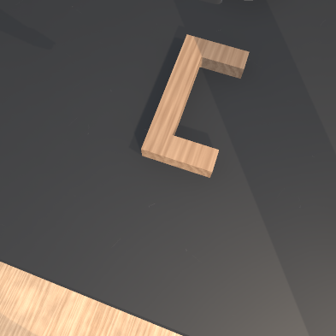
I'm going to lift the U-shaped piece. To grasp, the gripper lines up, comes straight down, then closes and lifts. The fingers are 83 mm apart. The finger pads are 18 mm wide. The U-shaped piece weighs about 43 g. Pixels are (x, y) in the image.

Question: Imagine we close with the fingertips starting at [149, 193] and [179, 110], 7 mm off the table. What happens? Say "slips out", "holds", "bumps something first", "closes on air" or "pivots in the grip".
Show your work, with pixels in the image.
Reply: Way in: a finger hits the U-shaped piece at [171, 101].
Answer: bumps something first
